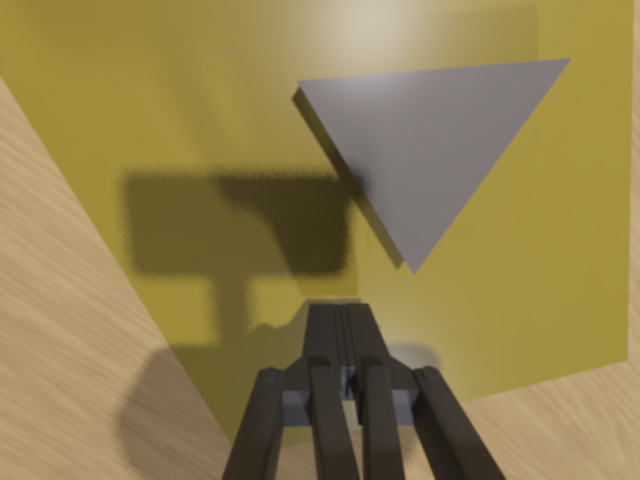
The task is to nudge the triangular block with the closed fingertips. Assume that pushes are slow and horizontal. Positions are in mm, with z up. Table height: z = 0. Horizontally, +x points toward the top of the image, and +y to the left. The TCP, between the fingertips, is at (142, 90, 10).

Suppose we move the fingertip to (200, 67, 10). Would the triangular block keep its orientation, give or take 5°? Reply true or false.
false
